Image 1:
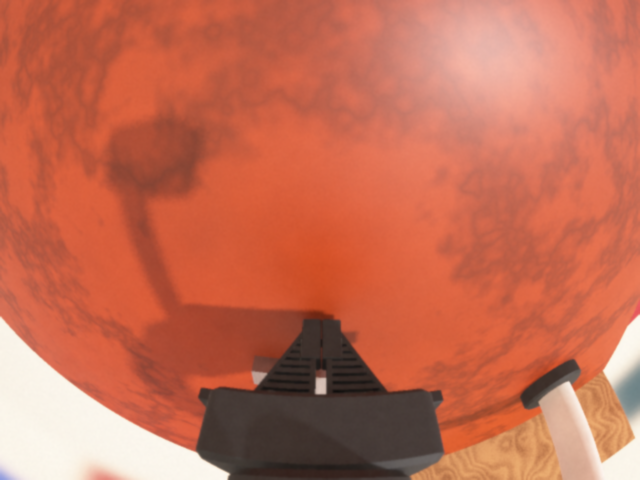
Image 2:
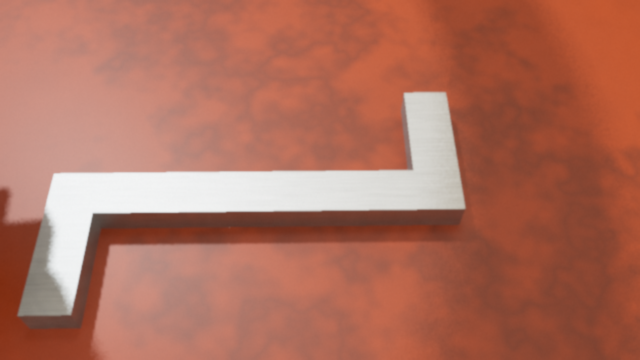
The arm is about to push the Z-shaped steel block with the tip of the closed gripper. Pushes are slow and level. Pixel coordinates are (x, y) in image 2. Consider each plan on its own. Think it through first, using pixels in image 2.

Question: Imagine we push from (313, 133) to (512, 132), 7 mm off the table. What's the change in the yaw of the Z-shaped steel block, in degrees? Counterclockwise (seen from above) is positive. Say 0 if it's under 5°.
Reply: Center of mass: (257, 199)
Looking along the push, its line passes 31 mm left of the center of mass.
Pushing on the left turns it clockwise.
Answer: -7

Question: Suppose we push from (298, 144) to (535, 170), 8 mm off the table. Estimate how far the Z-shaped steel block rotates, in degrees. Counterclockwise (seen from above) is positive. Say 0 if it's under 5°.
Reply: Center of mass: (257, 199)
Looking along the push, its line passes 28 mm left of the center of mass.
Pushing on the left turns it clockwise.
Answer: -8

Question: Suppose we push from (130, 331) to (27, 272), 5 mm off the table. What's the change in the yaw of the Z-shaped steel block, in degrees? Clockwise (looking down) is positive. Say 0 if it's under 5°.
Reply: Center of mass: (257, 199)
Looking along the push, its line passes 67 mm left of the center of mass.
Pushing on the left turns it clockwise.
Answer: 13

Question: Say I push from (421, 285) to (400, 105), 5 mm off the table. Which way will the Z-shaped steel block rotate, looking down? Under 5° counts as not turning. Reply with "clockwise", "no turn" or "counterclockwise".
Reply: Center of mass: (257, 199)
Looking along the push, its line passes 60 mm right of the center of mass.
Pushing on the right turns it counterclockwise.
Answer: counterclockwise

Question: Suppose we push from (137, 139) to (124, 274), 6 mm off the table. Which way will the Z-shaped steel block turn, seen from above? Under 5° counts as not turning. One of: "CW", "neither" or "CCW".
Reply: Center of mass: (257, 199)
Looking along the push, its line passes 49 mm right of the center of mass.
Pushing on the right turns it counterclockwise.
Answer: CCW

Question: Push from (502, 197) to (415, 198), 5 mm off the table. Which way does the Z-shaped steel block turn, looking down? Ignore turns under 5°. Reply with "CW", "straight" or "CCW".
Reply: Center of mass: (257, 199)
The line of the push goes through the center of mass.
That leaves almost no lever to turn it.
Answer: straight
